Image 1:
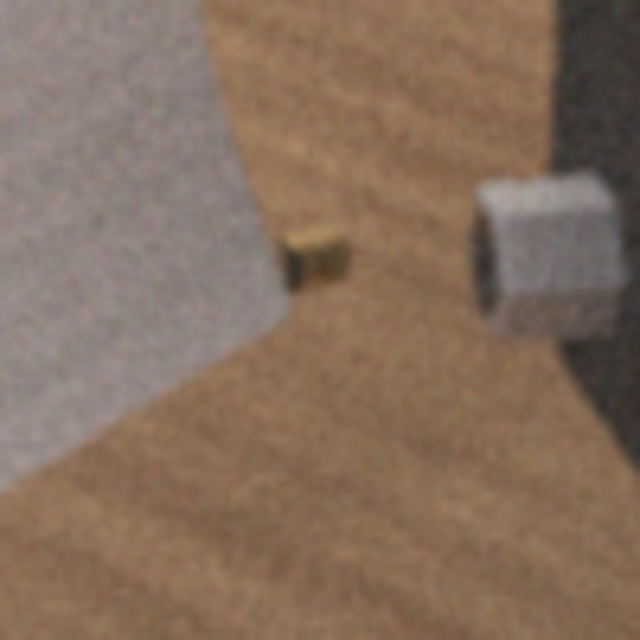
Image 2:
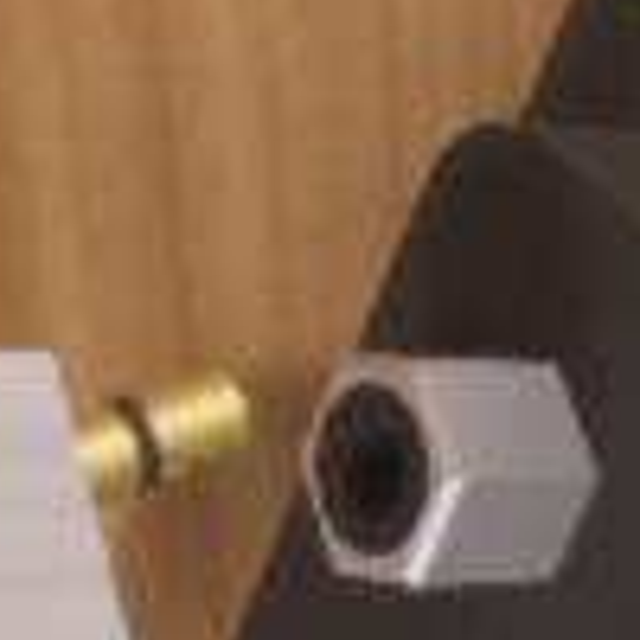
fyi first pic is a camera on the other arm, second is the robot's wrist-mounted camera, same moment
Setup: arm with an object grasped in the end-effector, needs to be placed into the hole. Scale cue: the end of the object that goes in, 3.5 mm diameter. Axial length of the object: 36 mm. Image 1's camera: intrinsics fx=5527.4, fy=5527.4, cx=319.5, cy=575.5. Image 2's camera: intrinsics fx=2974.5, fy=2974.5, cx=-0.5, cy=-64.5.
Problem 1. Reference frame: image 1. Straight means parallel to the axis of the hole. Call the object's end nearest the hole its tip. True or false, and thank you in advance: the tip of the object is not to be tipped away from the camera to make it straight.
True
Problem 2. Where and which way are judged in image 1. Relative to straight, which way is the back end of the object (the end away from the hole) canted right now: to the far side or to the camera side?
Camera side
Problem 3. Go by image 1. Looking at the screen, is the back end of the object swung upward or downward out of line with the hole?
downward
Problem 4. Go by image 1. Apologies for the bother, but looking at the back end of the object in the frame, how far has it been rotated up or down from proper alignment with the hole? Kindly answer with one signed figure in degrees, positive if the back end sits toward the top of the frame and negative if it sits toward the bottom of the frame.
-7.5°
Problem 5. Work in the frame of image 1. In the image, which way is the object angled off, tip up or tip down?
Tip up
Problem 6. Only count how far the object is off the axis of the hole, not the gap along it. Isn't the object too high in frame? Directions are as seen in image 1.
Yes
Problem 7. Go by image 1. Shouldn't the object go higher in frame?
No
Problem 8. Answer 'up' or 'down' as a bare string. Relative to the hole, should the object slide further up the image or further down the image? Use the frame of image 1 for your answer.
down
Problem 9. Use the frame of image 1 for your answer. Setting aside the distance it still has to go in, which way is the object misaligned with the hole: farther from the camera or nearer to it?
Farther
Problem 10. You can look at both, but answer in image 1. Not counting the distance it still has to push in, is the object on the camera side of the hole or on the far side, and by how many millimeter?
On the far side, 2.9 mm.
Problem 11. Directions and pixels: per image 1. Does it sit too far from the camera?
Yes.
